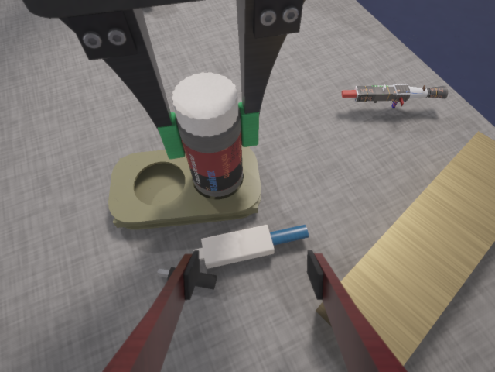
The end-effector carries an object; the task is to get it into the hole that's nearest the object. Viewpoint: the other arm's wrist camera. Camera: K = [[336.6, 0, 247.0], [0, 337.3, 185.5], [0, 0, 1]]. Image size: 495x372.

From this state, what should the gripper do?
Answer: It's lined up and straight, so guide it straight in.
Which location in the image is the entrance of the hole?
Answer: [217, 176]
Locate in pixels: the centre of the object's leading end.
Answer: [218, 176]
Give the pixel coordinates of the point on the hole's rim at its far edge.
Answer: [214, 156]
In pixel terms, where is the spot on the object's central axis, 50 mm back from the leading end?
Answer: [209, 124]
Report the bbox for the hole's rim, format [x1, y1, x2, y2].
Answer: [192, 156, 243, 199]
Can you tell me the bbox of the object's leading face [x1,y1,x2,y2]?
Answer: [196, 158, 239, 195]
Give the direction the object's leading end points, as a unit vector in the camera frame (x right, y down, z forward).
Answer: [0.01, 0.51, 0.86]
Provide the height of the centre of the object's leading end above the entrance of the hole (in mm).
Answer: 0.2 mm
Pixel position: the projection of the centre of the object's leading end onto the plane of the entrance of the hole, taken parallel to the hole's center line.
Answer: [218, 176]
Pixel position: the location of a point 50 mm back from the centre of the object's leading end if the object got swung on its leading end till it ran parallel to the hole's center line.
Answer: [209, 124]
